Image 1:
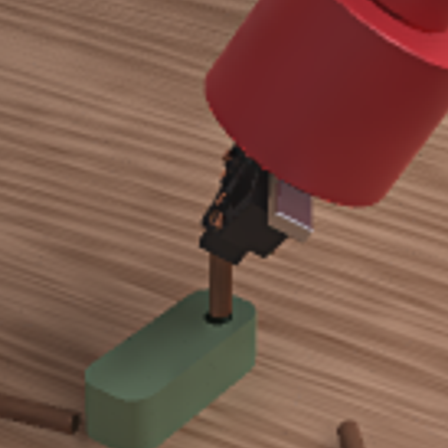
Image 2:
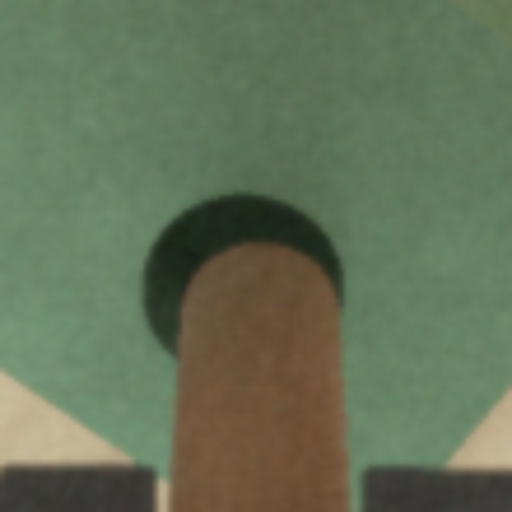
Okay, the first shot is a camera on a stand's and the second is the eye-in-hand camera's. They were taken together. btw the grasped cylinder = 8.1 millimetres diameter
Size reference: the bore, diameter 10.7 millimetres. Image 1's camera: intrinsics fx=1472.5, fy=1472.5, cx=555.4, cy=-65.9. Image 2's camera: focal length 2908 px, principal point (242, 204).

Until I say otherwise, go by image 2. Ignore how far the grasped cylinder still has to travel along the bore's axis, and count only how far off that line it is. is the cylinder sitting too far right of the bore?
yes
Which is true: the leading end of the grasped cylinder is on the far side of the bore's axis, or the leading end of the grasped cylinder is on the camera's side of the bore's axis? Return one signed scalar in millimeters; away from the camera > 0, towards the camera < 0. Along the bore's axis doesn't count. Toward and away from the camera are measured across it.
1
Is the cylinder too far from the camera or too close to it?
Too far from the camera, by 1 mm.
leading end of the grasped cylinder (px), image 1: (220, 312)
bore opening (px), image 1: (218, 316)
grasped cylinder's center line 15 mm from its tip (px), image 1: (220, 278)
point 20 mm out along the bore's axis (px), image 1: (218, 271)
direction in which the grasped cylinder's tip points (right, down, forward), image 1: [-0.08, 0.94, 0.34]
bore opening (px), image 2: (243, 290)
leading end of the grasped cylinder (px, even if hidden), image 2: (260, 313)
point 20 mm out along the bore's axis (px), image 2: (239, 447)
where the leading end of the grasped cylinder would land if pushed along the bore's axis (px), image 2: (260, 305)
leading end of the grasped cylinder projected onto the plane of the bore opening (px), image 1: (220, 315)
